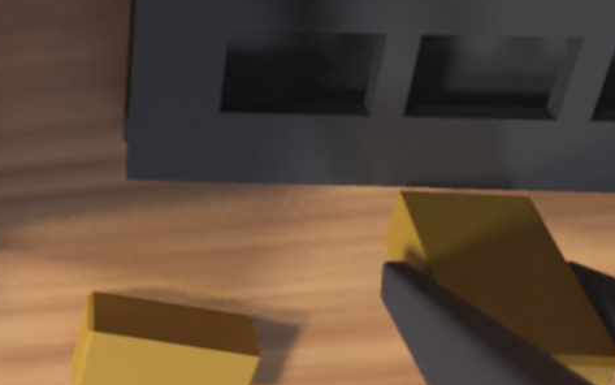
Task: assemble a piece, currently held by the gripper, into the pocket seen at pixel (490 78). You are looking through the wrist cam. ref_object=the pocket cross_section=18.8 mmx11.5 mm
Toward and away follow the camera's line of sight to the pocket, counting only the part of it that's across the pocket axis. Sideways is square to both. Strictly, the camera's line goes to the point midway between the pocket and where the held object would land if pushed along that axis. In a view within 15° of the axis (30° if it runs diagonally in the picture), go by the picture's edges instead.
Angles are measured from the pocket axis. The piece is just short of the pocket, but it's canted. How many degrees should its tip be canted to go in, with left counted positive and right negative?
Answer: +4°
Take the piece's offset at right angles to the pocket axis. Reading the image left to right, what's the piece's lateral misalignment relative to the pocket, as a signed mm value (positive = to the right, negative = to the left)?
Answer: -12.8 mm
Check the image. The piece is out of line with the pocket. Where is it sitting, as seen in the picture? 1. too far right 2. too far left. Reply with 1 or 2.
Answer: 2
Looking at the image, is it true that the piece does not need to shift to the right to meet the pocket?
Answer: No
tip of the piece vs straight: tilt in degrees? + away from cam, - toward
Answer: -3°
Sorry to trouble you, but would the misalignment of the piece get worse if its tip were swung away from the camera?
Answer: No
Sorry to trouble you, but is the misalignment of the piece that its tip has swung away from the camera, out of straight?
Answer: No
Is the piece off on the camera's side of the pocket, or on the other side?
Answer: the other side
